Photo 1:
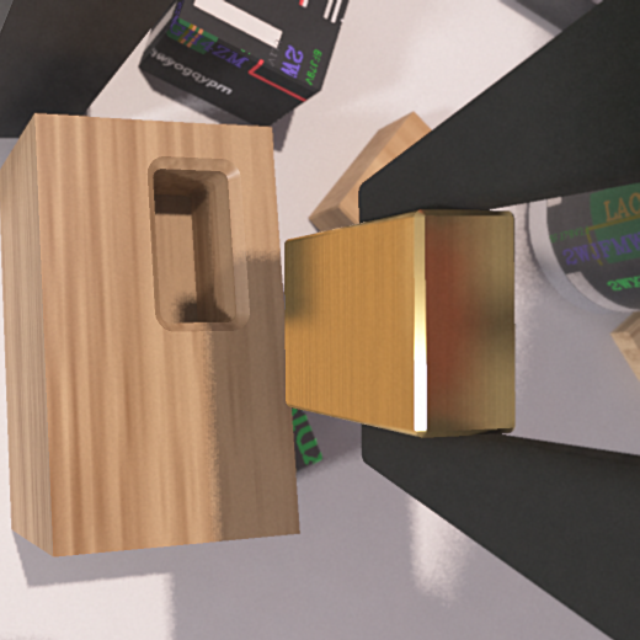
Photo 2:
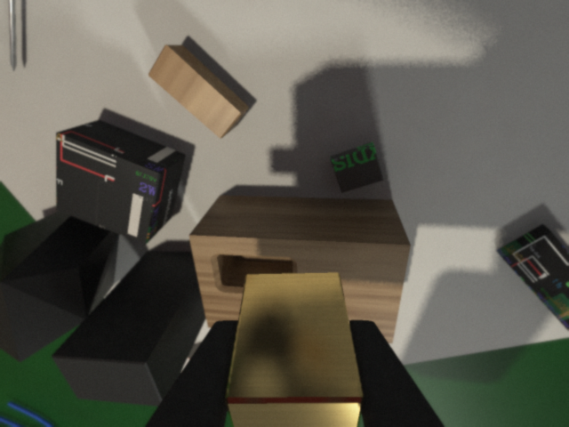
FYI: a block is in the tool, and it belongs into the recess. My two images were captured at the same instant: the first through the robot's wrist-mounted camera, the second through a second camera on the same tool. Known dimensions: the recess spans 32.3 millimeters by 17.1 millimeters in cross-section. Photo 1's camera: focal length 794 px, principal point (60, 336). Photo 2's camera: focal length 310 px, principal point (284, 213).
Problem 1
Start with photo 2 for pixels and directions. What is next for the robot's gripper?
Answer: Tilt the block's back end 8 degrees to the left and 3 degrees toward the viewer, pivoting on its leading end. Shift the block 1.51 cm to the left and 1.75 cm away from the viewer. Then slide it straight in.
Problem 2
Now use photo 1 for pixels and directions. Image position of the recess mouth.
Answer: (199, 243)
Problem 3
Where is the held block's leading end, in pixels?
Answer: (321, 322)
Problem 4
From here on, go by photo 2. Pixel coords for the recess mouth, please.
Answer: (254, 275)
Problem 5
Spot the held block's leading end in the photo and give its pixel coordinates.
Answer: (293, 288)
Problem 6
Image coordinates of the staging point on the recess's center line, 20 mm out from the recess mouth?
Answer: (242, 310)
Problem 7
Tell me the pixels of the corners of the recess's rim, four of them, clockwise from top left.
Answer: (214, 257), (292, 261), (293, 293), (220, 288)
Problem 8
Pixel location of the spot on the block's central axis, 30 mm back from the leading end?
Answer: (294, 376)
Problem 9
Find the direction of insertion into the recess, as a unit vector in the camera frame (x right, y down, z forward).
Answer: [0.14, -0.46, 0.88]
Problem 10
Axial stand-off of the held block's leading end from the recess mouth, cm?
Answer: 2.12 cm
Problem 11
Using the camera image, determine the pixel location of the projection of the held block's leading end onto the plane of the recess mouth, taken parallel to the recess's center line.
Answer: (299, 251)
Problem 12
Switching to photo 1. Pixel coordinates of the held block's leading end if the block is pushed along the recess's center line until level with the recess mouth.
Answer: (262, 334)
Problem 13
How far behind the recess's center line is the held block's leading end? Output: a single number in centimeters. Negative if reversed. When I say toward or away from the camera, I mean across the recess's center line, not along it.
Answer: +0.72
